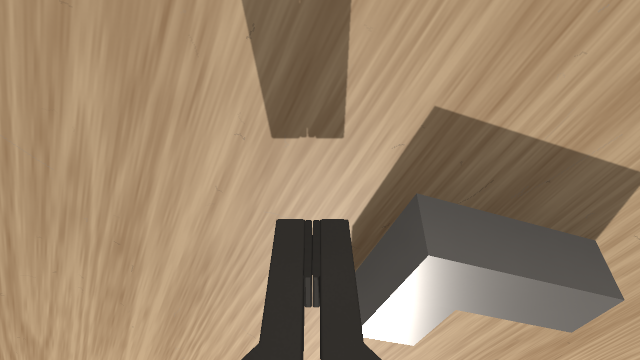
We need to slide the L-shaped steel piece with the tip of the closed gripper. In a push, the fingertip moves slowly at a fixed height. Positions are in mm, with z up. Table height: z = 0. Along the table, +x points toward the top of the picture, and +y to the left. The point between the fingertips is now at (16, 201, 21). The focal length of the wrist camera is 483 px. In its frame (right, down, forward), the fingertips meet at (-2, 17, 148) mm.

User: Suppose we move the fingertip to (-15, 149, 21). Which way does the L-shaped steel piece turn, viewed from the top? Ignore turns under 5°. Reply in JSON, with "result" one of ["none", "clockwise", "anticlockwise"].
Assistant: {"result": "none"}
